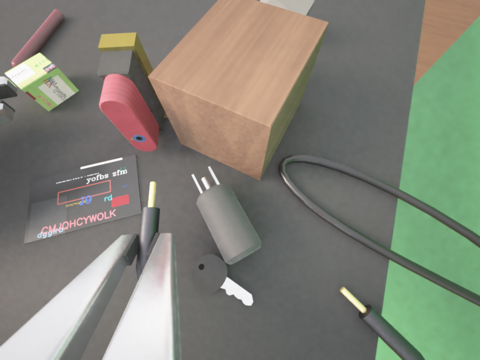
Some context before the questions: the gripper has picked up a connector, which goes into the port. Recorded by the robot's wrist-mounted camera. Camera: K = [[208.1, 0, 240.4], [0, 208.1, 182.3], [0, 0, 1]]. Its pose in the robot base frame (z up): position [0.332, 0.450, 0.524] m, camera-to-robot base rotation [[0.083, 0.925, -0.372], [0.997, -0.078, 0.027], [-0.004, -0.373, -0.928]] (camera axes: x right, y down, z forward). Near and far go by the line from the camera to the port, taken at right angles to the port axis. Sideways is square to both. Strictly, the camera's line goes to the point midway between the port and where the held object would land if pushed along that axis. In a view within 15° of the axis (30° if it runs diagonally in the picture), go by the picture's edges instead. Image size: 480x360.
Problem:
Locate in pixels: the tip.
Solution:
x=153, y=182
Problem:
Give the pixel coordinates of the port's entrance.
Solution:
x=139, y=138
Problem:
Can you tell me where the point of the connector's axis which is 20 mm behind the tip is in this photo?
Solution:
x=150, y=212
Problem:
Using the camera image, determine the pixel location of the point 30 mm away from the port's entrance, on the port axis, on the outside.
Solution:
x=134, y=175
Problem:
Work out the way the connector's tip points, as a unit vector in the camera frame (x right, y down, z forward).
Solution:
[-0.06, -0.94, 0.33]
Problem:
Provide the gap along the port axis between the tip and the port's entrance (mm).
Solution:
38
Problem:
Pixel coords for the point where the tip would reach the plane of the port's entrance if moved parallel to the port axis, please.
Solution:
x=157, y=133
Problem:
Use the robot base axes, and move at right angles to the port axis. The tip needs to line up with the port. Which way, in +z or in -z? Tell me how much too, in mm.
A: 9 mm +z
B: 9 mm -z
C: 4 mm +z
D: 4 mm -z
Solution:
D
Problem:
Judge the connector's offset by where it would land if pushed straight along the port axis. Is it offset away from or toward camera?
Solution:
Toward
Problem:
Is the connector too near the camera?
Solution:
Yes
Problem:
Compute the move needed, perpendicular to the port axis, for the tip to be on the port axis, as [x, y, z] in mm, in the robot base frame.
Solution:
[-0.1, -15.2, -4.5]
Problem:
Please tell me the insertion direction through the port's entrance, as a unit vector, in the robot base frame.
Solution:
[-1.00, 0.00, 0.00]
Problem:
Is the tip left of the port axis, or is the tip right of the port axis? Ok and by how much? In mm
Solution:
12 mm right
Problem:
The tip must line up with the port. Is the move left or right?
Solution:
left
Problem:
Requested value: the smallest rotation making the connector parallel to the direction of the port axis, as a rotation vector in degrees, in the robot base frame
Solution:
[0, -2, 1]
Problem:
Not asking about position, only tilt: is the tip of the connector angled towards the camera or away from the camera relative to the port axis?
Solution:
towards
